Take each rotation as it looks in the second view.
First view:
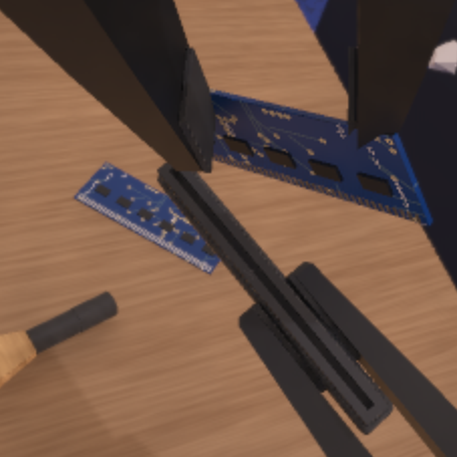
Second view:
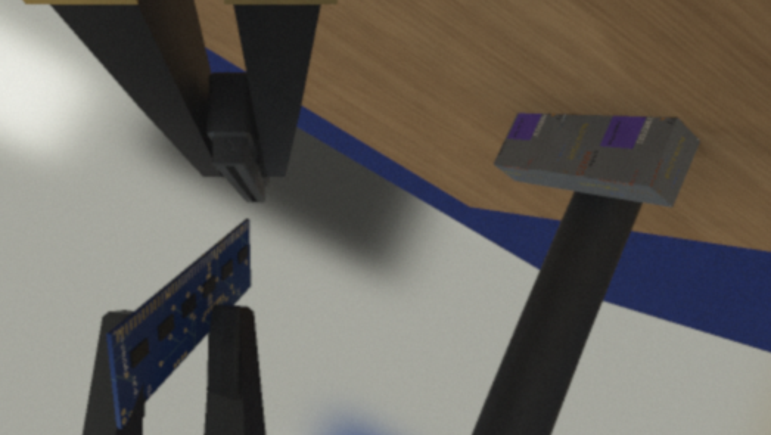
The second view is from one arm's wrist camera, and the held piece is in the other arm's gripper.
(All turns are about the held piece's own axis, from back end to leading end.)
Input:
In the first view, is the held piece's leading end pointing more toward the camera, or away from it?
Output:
Away
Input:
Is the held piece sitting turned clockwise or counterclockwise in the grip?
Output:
Counterclockwise
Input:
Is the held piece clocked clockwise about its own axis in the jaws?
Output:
No
